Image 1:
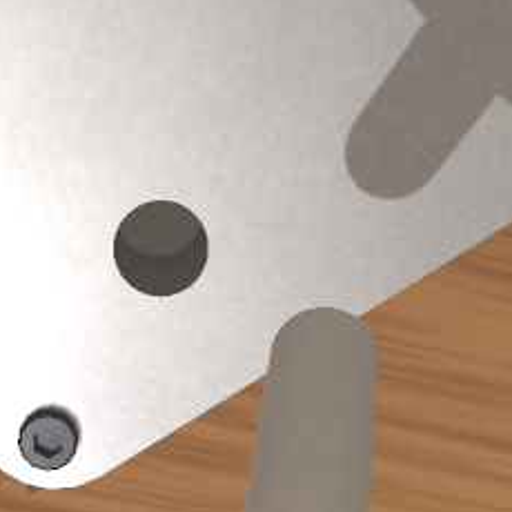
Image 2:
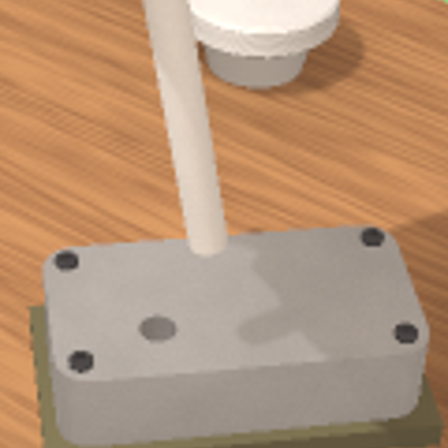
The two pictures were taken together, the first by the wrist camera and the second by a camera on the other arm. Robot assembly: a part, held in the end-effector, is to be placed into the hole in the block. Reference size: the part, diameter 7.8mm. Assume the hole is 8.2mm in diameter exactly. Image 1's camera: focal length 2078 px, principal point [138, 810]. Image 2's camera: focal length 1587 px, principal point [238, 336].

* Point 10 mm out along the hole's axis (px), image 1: [162, 276]
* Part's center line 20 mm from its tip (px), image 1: [310, 476]
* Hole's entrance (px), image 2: [157, 328]
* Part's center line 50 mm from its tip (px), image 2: [172, 37]

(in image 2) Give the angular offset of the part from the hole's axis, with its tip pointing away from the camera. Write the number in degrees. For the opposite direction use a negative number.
4
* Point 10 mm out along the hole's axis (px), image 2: [158, 294]
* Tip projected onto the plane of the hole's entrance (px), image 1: [295, 265]
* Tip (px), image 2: [208, 241]
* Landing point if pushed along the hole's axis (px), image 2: [204, 349]
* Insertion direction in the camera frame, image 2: [-0.04, 0.73, 0.69]

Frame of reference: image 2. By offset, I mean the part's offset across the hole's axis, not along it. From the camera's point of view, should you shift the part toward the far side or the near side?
The far side

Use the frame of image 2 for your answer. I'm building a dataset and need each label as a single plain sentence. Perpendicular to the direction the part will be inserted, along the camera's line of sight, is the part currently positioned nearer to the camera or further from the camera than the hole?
It is positioned nearer to the camera.
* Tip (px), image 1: [323, 358]
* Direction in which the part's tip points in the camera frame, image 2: [0.11, 0.68, 0.73]

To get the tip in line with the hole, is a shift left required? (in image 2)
Yes
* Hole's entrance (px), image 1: [160, 248]

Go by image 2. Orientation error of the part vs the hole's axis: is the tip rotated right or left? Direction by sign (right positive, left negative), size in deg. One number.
9

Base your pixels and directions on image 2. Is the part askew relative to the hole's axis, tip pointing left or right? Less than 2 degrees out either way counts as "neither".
Right

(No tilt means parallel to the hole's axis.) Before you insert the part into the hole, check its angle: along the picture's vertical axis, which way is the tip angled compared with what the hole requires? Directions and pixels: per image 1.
Up
